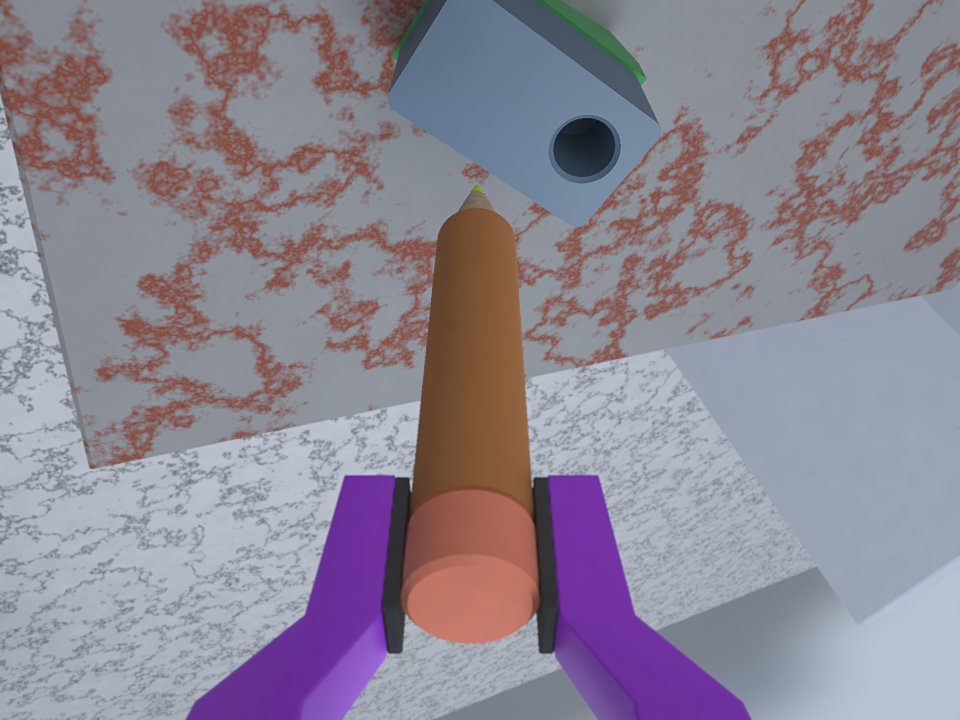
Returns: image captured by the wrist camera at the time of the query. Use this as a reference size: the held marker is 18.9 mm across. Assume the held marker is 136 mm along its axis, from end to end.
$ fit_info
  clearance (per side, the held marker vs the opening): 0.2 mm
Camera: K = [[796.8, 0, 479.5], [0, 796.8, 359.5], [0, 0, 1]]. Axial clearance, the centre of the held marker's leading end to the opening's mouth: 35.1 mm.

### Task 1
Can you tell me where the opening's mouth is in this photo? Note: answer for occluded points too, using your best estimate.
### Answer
(584, 150)

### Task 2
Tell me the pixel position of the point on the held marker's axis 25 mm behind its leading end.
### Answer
(476, 230)

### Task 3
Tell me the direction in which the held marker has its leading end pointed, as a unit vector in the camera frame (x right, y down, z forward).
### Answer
[0.00, -0.59, 0.81]

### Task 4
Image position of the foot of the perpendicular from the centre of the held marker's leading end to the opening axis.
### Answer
(597, 201)

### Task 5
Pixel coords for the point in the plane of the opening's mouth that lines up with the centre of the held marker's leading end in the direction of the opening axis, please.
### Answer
(477, 138)

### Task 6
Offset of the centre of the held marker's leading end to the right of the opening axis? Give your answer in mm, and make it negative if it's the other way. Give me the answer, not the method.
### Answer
-32.2

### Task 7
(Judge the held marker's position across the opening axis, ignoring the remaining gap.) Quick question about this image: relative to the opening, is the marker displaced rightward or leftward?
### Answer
It's displaced leftward.

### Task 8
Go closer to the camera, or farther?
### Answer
Farther.

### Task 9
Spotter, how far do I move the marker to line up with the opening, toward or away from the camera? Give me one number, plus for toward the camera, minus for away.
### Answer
-9.1 mm

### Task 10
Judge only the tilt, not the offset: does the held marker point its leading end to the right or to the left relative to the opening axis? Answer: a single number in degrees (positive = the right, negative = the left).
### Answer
0

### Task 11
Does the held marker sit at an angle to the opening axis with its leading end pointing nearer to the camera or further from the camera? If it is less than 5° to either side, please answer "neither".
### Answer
neither
